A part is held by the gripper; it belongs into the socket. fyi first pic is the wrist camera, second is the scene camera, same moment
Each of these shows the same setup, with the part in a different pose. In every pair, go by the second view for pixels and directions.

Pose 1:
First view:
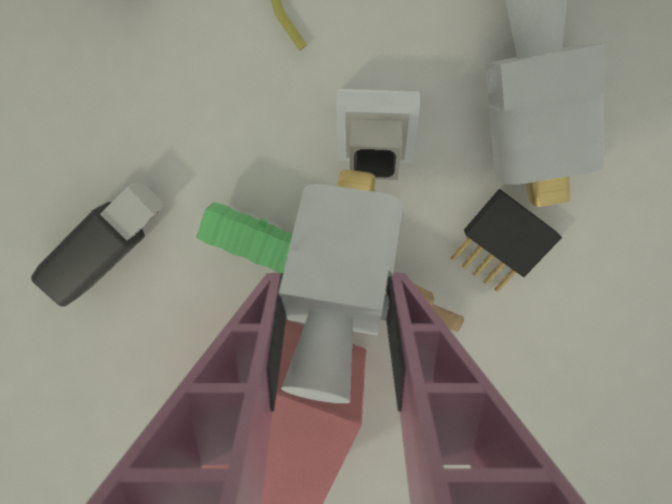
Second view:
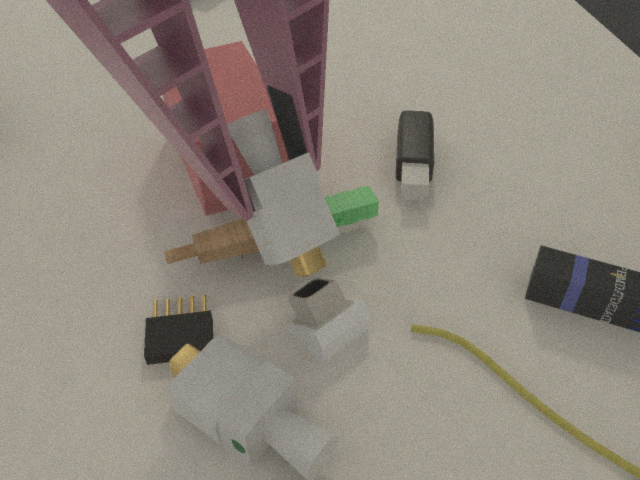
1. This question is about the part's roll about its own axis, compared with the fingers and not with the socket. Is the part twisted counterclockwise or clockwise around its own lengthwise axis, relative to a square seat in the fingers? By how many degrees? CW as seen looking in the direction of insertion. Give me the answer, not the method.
Counterclockwise, 1°

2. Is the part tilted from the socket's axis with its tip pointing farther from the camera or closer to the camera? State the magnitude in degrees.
Closer, 8°

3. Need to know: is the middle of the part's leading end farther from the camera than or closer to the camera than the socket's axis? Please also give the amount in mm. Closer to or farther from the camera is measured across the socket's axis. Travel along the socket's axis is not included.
Farther, 4.7 mm

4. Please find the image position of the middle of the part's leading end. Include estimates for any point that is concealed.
x=312, y=271

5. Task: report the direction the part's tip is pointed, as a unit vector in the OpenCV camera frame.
[0.39, 0.91, 0.13]

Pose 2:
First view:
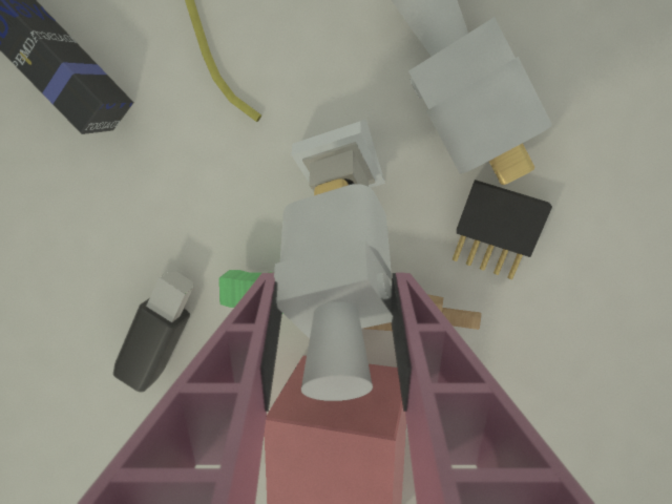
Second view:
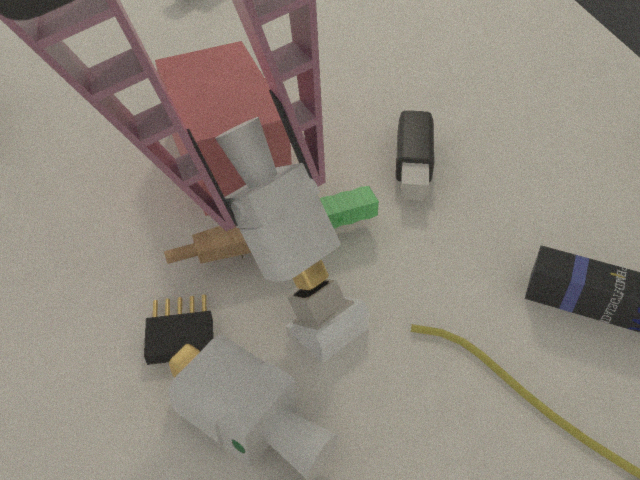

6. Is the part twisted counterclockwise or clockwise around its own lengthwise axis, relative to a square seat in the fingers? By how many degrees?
Counterclockwise, 23°

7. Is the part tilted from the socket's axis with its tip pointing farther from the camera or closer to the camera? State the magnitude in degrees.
Closer, 1°

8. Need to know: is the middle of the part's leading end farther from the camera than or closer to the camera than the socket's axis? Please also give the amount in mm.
Closer, 4.6 mm

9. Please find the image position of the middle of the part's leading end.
x=313, y=282

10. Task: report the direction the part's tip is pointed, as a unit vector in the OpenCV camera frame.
[0.42, 0.87, 0.27]

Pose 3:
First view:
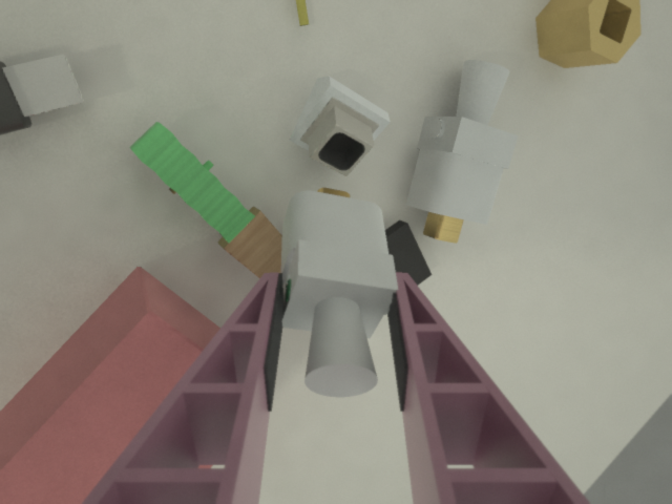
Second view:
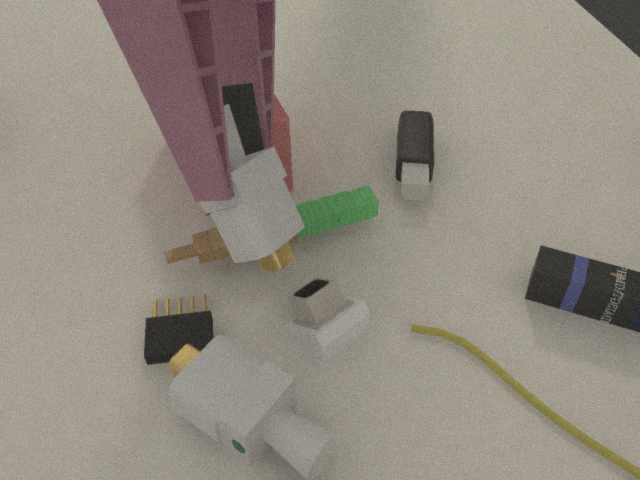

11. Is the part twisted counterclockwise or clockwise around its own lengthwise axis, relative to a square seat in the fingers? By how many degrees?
Clockwise, 16°

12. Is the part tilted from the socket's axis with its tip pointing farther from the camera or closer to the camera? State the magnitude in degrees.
0°

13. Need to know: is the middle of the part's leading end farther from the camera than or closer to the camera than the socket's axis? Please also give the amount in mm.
Farther, 9.4 mm

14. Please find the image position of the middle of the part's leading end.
x=279, y=264

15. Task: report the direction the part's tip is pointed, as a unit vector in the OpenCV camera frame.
[0.39, 0.88, 0.27]

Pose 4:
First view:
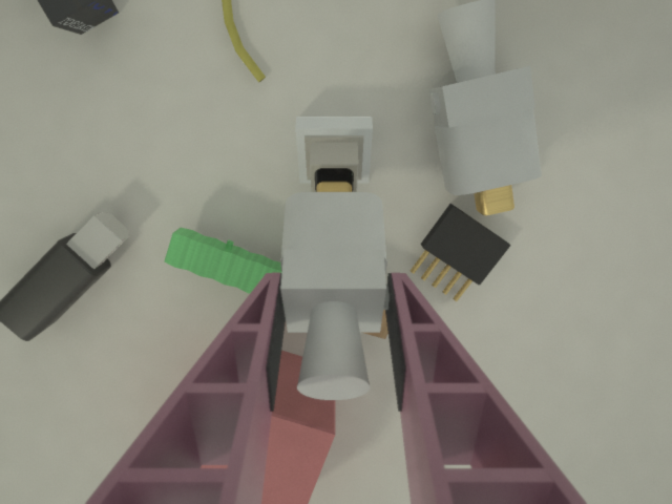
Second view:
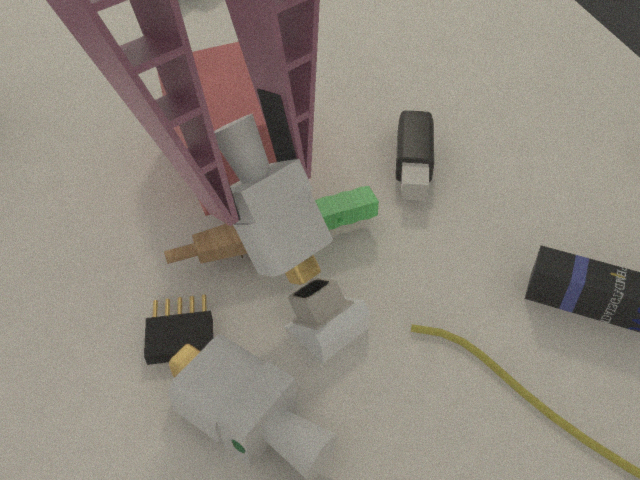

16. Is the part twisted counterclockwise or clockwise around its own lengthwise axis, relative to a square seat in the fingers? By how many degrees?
0°

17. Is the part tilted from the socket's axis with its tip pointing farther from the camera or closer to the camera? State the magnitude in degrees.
0°

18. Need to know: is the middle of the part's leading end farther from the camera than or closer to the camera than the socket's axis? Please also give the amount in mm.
0.0 mm

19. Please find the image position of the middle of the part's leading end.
x=305, y=277

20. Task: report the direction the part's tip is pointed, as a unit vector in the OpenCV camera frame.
[0.41, 0.87, 0.28]

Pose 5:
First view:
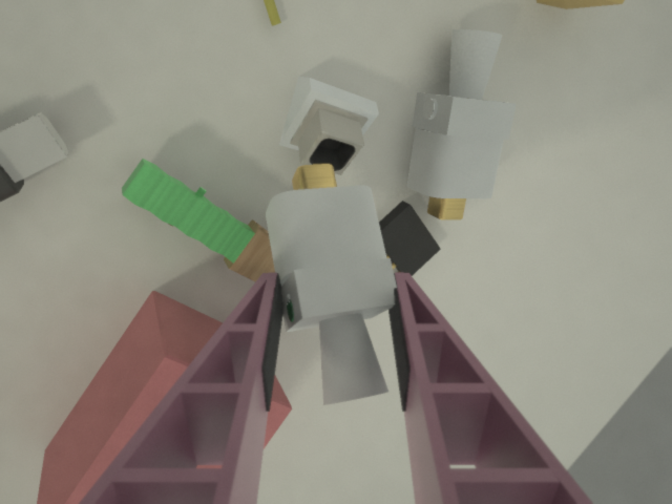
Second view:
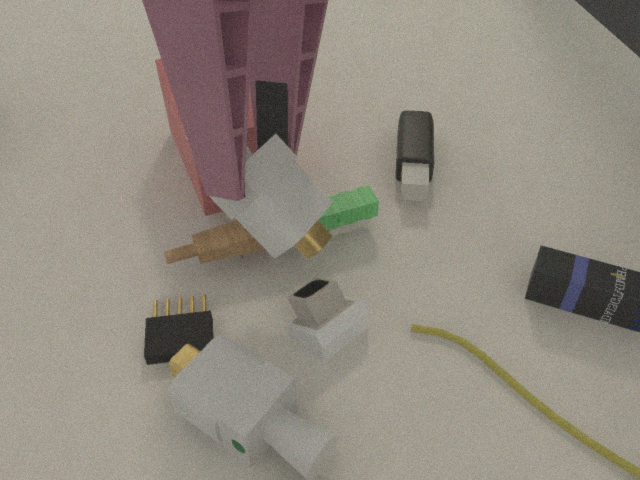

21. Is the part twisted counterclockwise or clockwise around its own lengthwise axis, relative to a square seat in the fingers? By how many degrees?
Clockwise, 16°

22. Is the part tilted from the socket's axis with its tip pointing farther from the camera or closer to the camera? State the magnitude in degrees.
Closer, 7°

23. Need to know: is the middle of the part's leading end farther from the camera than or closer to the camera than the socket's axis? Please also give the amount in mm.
Farther, 2.0 mm

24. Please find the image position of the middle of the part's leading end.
x=320, y=247

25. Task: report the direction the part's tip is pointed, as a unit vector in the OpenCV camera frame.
[0.68, 0.72, 0.15]

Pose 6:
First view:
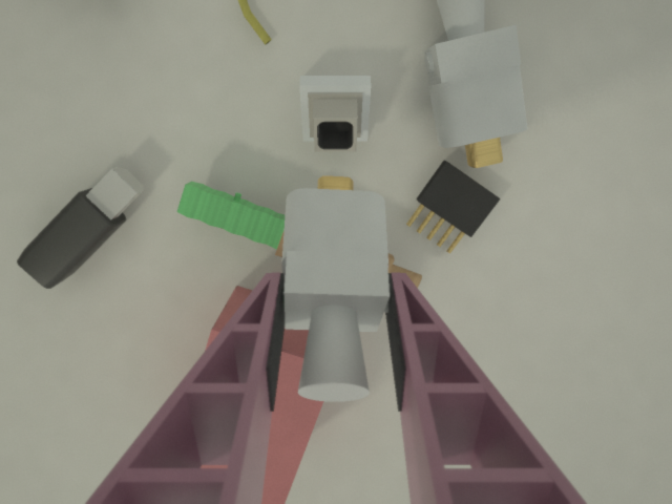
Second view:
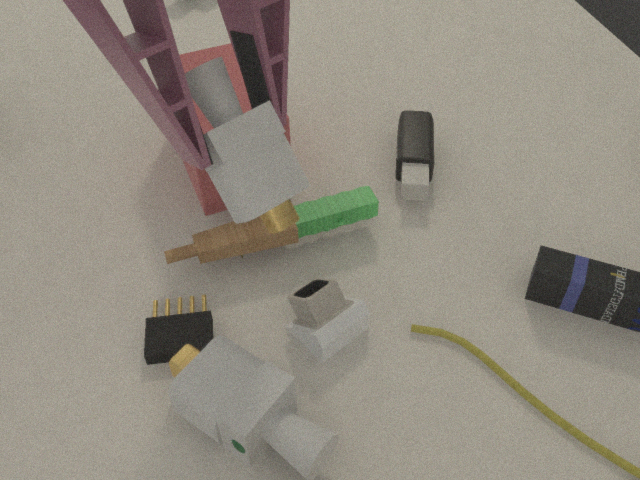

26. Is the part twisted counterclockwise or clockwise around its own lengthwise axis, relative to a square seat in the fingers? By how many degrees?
Clockwise, 4°

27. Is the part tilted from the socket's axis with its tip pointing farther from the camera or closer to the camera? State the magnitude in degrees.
Closer, 5°

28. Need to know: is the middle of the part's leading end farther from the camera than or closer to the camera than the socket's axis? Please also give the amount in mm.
Closer, 2.5 mm

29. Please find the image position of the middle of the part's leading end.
x=284, y=226

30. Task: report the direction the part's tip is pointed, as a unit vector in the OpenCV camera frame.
[0.45, 0.87, 0.19]
